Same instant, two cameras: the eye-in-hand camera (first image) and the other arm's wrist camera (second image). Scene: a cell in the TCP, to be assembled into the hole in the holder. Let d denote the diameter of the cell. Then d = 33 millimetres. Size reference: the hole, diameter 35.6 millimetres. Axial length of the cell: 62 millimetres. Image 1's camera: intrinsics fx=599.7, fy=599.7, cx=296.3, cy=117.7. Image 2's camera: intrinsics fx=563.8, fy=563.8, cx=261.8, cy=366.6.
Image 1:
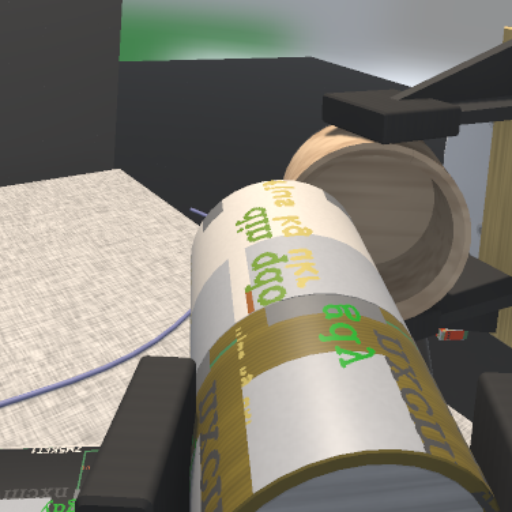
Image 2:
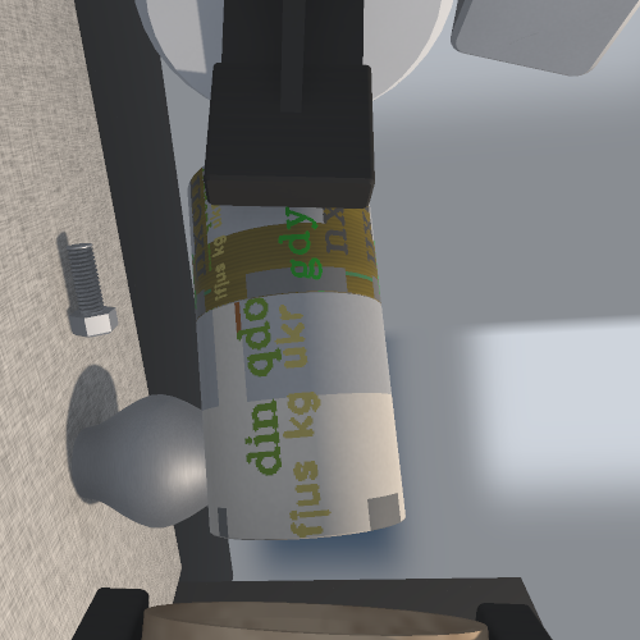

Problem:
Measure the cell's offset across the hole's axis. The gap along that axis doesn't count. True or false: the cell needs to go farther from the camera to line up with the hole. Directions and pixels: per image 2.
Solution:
False
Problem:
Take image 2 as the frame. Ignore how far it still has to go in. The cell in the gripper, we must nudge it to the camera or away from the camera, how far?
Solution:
To the camera, 21 mm.
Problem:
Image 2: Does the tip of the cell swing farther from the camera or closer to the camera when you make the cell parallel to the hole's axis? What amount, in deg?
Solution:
Closer, 11.4 deg
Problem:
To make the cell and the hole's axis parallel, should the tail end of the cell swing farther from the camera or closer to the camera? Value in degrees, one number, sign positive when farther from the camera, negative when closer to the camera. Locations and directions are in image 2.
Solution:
11.4
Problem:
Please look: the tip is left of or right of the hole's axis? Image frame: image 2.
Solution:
Left
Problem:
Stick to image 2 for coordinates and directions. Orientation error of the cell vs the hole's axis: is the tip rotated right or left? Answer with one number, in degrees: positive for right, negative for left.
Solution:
5.8
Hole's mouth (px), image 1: (373, 237)
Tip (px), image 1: (275, 255)
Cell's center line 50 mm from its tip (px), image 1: (330, 481)
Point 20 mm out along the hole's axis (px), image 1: (384, 281)
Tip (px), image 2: (306, 524)
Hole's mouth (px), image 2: (311, 614)
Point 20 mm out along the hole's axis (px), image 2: (312, 459)
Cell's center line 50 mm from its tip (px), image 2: (281, 244)
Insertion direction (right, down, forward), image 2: [-0.04, 0.94, -0.33]
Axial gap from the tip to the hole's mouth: 13 mm
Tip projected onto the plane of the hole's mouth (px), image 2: (306, 603)
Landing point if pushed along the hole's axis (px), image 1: (278, 230)
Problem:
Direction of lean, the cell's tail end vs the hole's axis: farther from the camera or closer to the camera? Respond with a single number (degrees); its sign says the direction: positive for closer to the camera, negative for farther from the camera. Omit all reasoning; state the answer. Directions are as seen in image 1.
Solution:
-7.8
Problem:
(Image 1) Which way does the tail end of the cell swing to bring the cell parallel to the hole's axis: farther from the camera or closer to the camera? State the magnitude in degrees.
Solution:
Closer, 7.8 deg
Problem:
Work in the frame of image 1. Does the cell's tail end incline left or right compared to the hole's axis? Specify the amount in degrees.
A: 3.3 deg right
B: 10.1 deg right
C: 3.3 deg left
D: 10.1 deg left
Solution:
B
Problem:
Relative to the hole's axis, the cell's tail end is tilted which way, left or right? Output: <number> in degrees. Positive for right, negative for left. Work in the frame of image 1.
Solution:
10.1
